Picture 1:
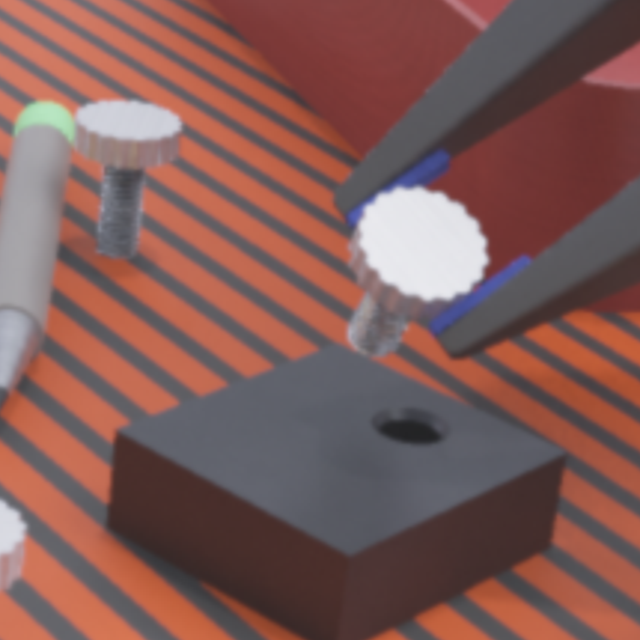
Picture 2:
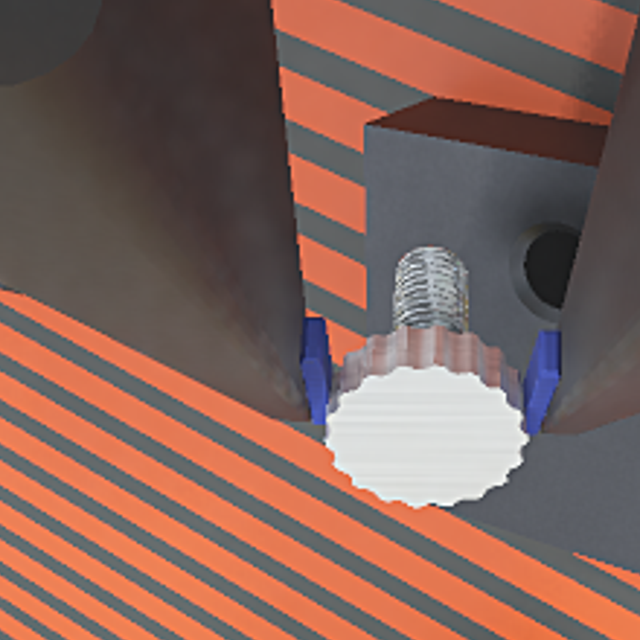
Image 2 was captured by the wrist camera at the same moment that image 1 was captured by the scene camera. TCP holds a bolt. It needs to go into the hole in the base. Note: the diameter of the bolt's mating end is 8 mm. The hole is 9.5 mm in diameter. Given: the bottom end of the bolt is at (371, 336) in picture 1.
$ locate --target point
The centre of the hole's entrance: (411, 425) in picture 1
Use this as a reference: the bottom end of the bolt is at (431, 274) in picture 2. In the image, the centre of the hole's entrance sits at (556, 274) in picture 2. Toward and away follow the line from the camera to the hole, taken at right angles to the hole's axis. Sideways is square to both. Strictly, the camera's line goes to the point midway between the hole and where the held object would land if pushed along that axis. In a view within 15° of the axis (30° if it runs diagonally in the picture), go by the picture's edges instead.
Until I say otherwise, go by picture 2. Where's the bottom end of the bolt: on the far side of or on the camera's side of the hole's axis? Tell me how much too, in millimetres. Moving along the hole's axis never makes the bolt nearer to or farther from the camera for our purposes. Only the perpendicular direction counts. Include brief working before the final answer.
Picture 2: tip at (431, 274), hole at (556, 274)
Picture 1: tip at (371, 336), hole at (411, 425)
Let g be the gap along the axis, d the offset away from picture 2's camera, and s the offset downward in picture 2
s ≈ -7.9 mm
In picture 2 it looks 10.9 mm out along the axis: 0.52 g + 0.86 d + 0.05 s = 10.9
In picture 1 it looks 12.5 mm out along the axis: 0.89 g - 0.05 d - 0.45 s = 12.5
Solving: g = 10.4 mm, d = 6.8 mm
Answer: far side, 6.8 mm
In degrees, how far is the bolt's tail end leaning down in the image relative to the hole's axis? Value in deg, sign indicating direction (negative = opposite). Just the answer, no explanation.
31
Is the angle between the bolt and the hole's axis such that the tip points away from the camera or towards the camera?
away
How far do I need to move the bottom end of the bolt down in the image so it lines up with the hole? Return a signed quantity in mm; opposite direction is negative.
7.9
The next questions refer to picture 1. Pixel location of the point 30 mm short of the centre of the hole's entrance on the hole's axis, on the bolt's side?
(437, 243)
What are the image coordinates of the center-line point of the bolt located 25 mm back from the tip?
(421, 246)
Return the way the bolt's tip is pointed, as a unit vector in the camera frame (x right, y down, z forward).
[-0.25, 0.54, 0.81]
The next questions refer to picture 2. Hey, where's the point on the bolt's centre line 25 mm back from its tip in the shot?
(426, 434)
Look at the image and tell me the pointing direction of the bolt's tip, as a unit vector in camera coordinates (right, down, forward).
[0.00, -0.74, 0.68]
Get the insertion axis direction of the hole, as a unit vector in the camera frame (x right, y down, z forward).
[0.47, -0.45, 0.75]
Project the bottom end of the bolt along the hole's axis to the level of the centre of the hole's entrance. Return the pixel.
(475, 246)
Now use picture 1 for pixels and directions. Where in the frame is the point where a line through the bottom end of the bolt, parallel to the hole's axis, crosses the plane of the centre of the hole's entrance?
(363, 397)
